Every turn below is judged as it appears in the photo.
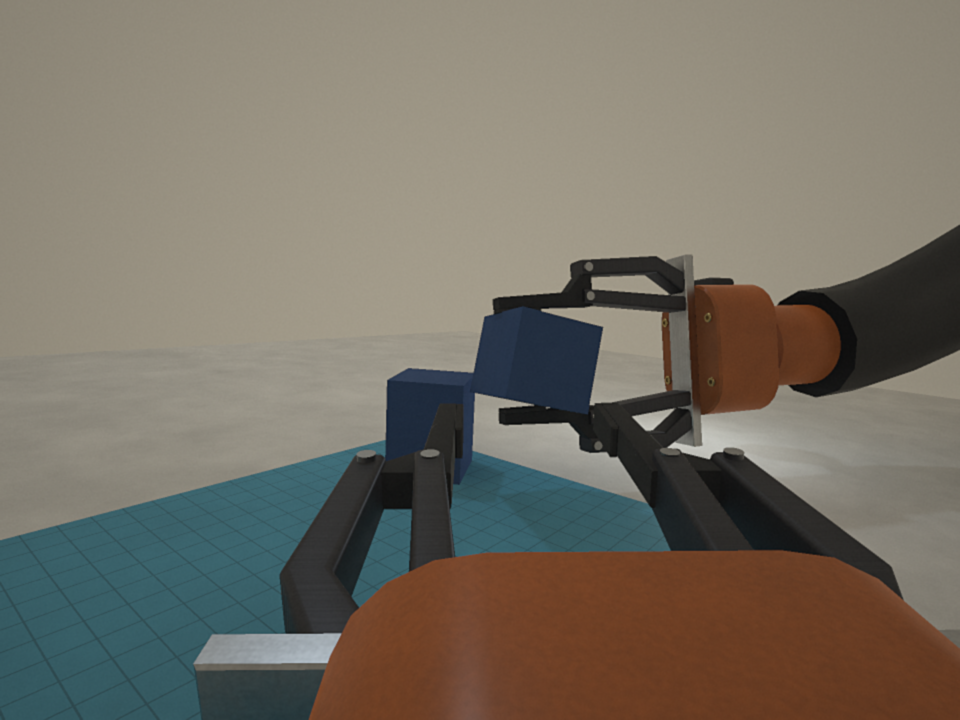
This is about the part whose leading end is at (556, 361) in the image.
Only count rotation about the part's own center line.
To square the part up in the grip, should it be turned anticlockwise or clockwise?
anticlockwise
